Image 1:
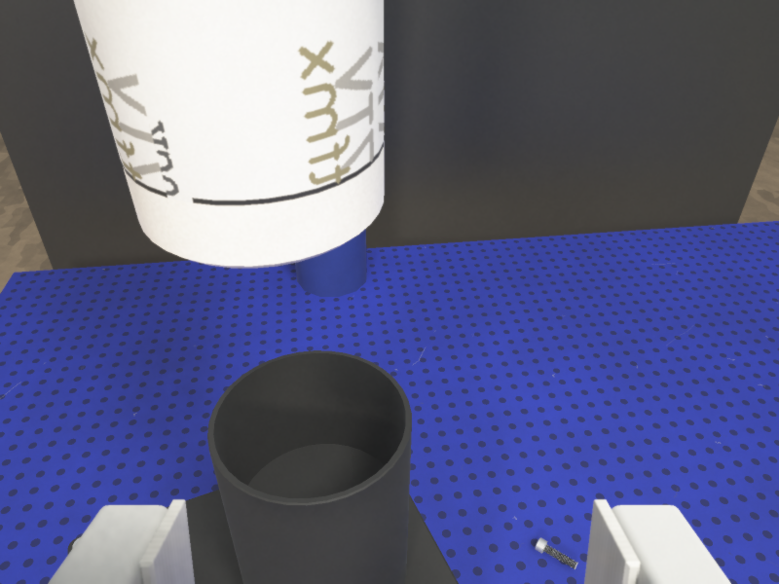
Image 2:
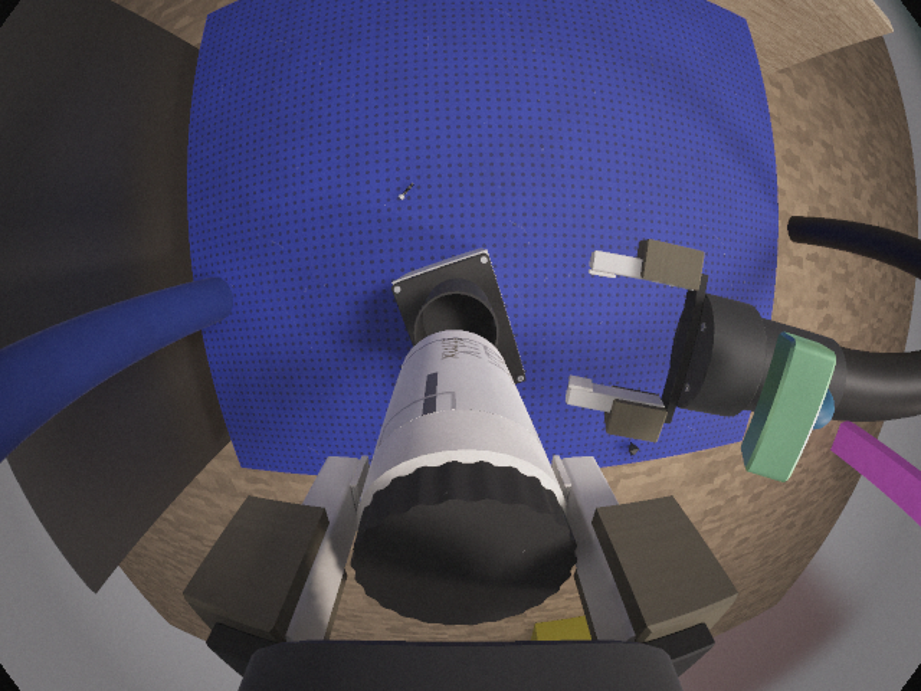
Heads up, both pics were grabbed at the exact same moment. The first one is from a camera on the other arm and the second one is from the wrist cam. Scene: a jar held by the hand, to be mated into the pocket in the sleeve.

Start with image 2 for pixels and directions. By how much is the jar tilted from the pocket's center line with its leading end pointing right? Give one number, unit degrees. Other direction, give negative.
-2

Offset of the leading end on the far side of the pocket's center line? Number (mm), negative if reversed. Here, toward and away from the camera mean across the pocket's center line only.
5.4

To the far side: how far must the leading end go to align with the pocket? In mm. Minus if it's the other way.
-5.4

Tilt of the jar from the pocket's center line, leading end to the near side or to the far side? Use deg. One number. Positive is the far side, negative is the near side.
0
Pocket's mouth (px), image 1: [311, 416]
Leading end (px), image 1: [265, 203]
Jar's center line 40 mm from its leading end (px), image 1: [239, 17]
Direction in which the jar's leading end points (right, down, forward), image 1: [0.00, 0.78, 0.62]
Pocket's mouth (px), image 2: [456, 333]
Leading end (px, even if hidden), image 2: [453, 381]
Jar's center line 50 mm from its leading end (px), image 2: [456, 433]
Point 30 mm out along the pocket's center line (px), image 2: [455, 346]
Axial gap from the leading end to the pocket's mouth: 71.0 mm
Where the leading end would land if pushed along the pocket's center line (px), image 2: [455, 341]
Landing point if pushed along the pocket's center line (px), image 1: [292, 417]
